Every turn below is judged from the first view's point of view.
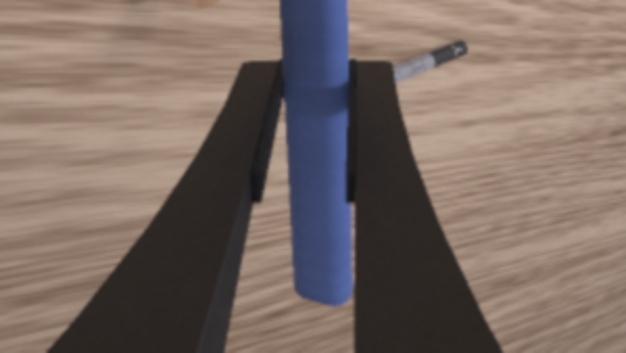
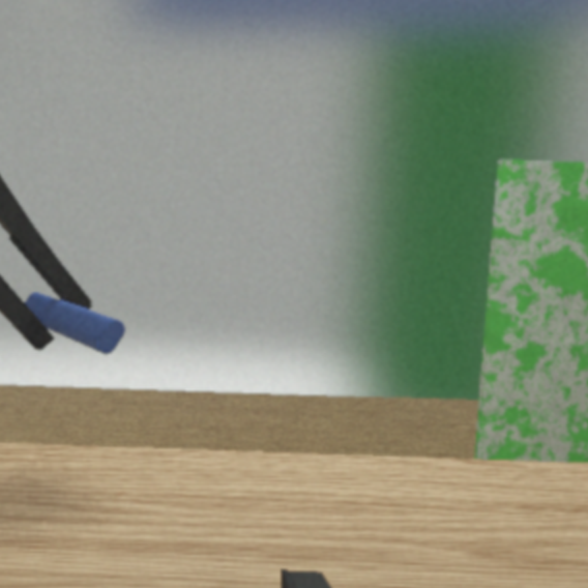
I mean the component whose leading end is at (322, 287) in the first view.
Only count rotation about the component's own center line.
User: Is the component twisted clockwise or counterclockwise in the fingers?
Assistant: Clockwise
